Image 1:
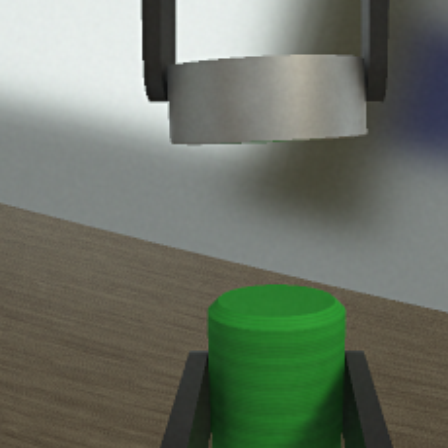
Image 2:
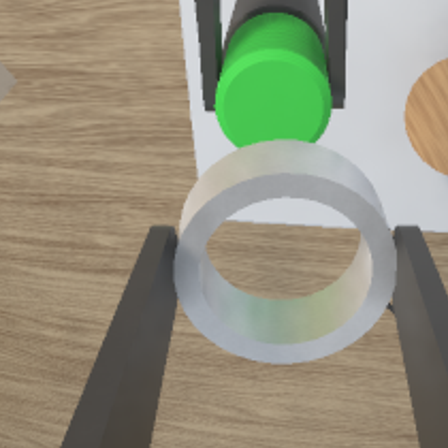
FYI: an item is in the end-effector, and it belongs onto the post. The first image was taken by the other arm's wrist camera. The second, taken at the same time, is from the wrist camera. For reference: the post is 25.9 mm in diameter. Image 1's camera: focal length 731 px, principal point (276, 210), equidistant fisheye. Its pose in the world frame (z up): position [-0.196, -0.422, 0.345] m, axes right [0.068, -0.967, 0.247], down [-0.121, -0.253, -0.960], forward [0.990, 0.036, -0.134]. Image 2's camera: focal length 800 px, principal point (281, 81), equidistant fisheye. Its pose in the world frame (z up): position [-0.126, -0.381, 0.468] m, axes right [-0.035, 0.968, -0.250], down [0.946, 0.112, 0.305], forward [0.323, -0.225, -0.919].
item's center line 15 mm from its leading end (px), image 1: (265, 63)
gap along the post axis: 29 mm

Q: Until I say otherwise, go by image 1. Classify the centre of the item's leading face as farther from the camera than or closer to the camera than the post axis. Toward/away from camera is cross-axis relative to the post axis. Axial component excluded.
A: farther

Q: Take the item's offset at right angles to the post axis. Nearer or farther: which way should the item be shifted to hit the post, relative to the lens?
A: Nearer
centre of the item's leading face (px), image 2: (282, 234)
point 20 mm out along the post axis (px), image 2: (271, 142)
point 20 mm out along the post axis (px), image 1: (276, 192)
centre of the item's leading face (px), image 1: (268, 137)
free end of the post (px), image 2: (273, 108)
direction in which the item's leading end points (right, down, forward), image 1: [0.04, 0.99, 0.14]
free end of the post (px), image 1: (276, 299)
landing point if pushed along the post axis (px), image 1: (268, 279)

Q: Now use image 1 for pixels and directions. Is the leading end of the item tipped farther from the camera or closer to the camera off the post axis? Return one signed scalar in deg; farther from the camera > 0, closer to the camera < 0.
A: -1

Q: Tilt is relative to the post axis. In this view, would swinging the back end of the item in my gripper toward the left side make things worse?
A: Yes
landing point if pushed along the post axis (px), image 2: (282, 173)
